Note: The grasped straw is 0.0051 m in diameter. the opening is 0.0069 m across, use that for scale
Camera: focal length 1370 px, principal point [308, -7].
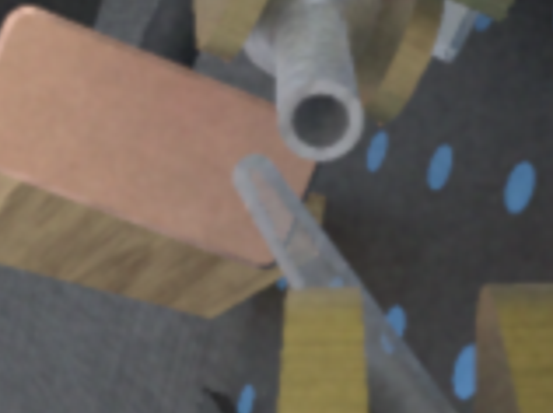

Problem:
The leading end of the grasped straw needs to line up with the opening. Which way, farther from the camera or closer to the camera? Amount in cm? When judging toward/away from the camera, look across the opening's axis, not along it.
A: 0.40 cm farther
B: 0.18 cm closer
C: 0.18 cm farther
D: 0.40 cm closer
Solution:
D
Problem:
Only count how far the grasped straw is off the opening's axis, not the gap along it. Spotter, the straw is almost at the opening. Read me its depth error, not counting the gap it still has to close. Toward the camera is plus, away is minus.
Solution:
-4.0 mm
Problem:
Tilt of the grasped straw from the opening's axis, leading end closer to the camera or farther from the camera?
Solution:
farther
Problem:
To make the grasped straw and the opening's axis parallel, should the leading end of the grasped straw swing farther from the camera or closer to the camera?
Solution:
closer
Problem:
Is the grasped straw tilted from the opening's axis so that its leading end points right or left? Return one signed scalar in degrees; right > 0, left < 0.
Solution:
-9
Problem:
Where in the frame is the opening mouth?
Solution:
[320, 121]
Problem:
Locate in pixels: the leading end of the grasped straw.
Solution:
[254, 176]
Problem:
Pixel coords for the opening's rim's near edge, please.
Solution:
[319, 93]
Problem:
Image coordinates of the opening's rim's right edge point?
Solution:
[349, 119]
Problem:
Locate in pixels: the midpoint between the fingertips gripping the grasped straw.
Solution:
[417, 368]
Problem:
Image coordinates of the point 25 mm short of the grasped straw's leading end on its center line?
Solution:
[290, 232]
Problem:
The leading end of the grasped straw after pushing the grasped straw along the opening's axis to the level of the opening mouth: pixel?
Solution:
[254, 156]
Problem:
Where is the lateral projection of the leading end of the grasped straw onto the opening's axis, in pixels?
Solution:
[322, 139]
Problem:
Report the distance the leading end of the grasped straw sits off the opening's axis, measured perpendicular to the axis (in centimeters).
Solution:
0.89
